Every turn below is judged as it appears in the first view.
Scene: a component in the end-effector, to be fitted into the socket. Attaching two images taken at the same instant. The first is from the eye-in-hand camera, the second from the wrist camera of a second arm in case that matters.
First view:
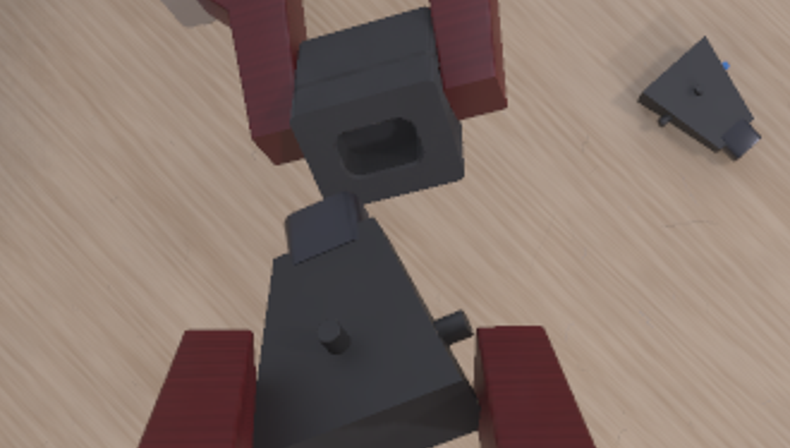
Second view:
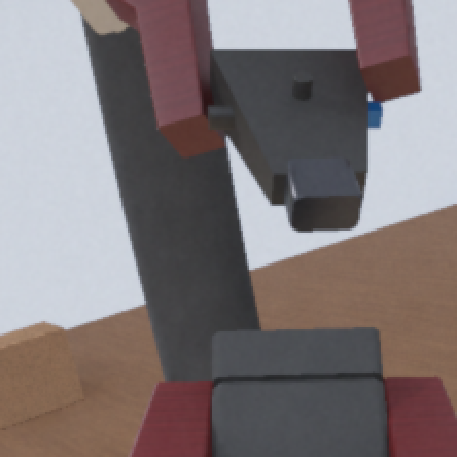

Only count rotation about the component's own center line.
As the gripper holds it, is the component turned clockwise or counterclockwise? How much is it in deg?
counterclockwise, 23°
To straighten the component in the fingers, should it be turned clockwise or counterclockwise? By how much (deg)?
clockwise, 23°
